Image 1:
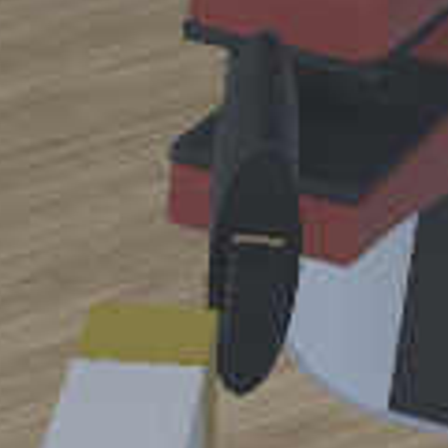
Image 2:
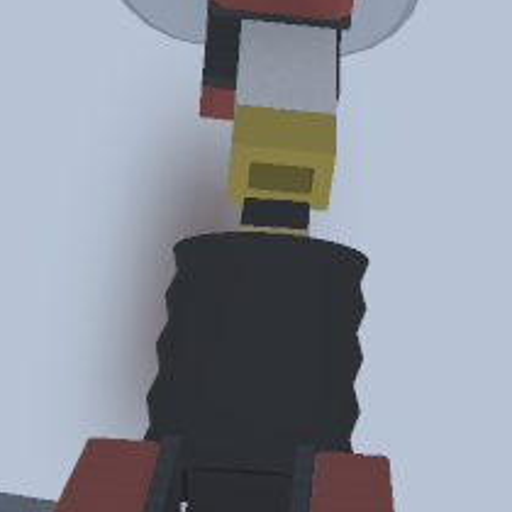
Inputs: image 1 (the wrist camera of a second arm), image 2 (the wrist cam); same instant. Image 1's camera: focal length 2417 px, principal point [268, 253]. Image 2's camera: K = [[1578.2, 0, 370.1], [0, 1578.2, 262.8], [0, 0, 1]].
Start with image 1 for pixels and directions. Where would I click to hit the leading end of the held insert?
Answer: [253, 311]

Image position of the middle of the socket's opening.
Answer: [154, 384]

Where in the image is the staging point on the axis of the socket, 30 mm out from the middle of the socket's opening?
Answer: [209, 179]

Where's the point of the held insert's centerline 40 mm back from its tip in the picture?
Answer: [255, 98]

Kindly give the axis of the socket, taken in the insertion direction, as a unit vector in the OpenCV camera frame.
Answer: [-0.09, 0.44, -0.90]

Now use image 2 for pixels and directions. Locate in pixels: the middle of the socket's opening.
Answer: [280, 178]

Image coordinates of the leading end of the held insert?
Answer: [276, 210]

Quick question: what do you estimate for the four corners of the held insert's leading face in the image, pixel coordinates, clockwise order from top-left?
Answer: [243, 196], [310, 201], [309, 225], [243, 220]

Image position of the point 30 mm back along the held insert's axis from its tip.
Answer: [245, 465]

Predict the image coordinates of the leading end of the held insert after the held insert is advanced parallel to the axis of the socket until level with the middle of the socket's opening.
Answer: [280, 139]

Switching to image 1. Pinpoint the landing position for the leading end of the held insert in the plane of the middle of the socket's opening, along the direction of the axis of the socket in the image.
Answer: [235, 397]

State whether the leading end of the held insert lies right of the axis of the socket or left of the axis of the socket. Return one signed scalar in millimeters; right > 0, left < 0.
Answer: 5

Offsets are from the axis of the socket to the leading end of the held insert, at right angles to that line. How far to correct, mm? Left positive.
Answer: 5 mm

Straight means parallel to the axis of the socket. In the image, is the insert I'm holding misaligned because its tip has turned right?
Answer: Yes

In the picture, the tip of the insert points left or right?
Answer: right

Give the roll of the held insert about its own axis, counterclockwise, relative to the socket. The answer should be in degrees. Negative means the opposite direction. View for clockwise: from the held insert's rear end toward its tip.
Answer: 5

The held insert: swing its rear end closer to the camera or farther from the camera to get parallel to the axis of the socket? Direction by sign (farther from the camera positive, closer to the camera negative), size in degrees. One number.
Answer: -4

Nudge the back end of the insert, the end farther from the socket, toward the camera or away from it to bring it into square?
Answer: Toward the camera
